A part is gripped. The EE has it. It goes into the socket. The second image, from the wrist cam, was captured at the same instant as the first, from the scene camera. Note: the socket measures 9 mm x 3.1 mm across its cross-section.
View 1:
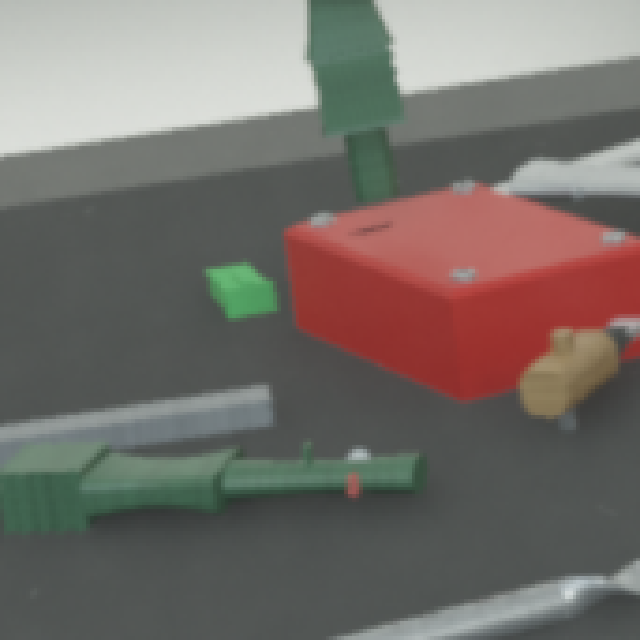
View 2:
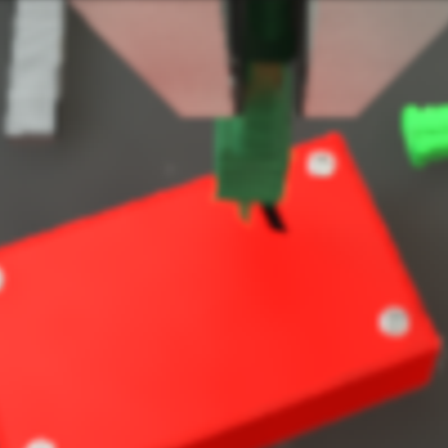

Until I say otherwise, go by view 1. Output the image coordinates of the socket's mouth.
[372, 229]
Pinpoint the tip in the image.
[378, 199]
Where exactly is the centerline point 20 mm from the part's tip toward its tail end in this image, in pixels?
[357, 91]
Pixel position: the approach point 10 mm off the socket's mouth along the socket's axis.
[365, 176]
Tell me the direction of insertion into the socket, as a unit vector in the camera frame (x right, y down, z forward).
[0.11, 0.97, 0.22]
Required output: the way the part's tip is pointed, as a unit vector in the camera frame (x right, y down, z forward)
[0.18, 0.97, 0.14]
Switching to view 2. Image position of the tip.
[243, 204]
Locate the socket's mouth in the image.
[271, 212]
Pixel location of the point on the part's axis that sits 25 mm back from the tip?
[254, 117]
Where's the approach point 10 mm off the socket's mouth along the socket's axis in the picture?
[271, 185]
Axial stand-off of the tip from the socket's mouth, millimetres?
6.5 mm
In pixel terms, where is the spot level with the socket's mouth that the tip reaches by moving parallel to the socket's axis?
[244, 221]
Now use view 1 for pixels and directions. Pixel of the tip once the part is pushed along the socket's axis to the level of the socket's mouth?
[383, 233]
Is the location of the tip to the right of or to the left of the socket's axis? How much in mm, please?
right, 1.8 mm
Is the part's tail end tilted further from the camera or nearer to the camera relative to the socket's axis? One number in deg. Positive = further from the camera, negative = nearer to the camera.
+4
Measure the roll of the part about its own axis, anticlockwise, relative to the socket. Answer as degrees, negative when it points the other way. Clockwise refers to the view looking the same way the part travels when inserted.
-21
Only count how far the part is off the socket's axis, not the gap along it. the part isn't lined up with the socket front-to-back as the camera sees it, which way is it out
forward, toward the camera
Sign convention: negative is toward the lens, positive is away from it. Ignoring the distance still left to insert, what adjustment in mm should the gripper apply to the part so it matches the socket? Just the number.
4.3
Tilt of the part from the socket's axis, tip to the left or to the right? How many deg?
right, 4 degrees
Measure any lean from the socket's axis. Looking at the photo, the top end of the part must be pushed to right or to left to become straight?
right
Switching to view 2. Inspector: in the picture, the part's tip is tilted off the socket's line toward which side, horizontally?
Left
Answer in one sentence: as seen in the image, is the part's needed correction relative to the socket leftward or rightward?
Its needed correction is rightward.
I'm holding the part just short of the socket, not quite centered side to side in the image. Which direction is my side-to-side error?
Leftward.
